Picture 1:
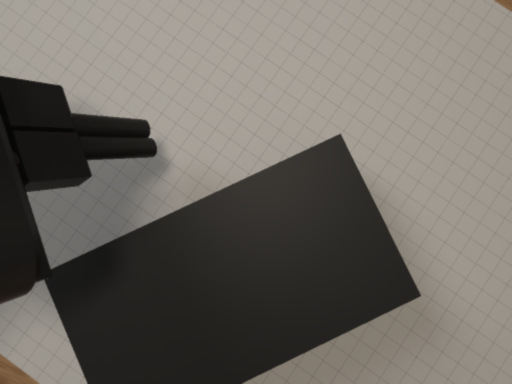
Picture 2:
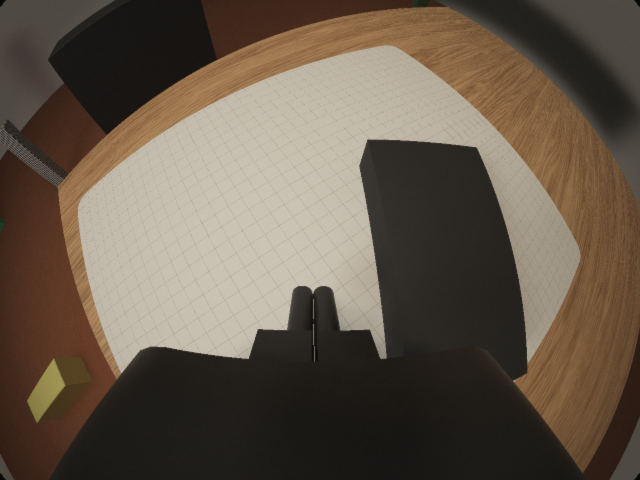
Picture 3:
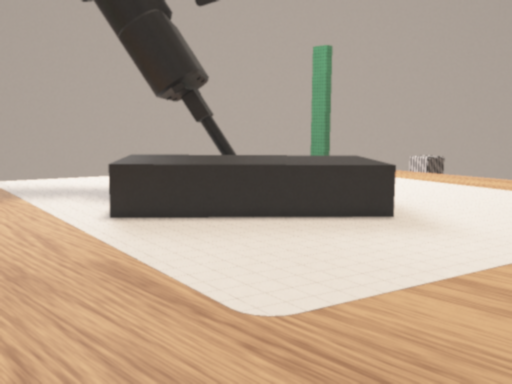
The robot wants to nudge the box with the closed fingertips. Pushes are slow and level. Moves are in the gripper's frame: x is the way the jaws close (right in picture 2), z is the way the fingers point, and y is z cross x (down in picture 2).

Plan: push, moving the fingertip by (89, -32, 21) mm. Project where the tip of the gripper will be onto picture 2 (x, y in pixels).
(443, 233)

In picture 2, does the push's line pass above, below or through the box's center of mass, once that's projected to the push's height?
Above it

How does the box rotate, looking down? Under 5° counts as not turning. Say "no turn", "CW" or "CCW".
CW

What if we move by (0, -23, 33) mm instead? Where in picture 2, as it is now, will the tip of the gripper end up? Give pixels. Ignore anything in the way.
(313, 240)

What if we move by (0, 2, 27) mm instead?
(312, 278)

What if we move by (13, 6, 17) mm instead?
(333, 290)

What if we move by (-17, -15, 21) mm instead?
(287, 257)

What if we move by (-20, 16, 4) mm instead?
(280, 312)
